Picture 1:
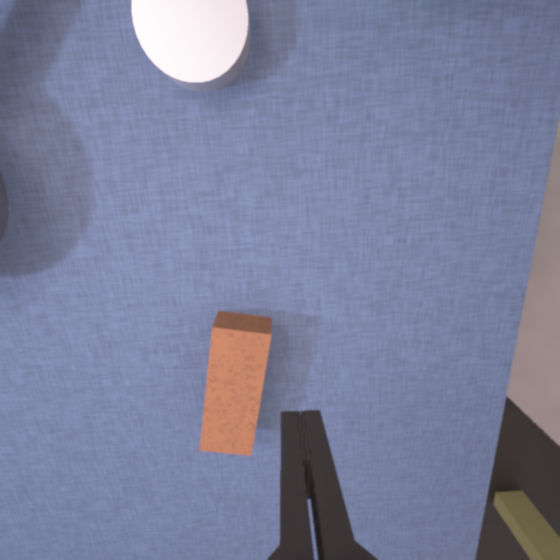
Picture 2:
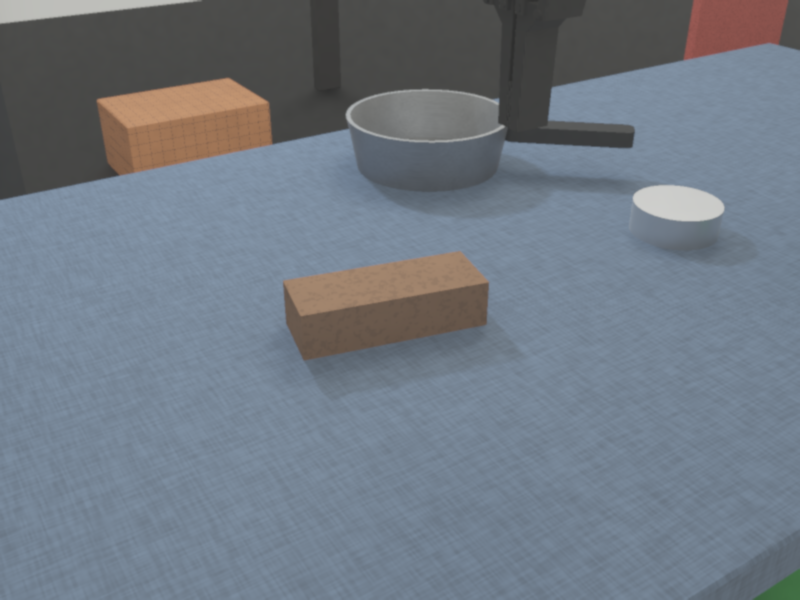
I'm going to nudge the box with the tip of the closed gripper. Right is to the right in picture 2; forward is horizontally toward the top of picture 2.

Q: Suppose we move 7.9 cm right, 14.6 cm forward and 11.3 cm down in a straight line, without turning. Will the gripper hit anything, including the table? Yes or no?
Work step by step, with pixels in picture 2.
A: Path of the gripper's tip: [522, 124] to [593, 205]
Height above the table: 13.4 cm to 2.0 cm
Nothing is in the way.
Answer: No
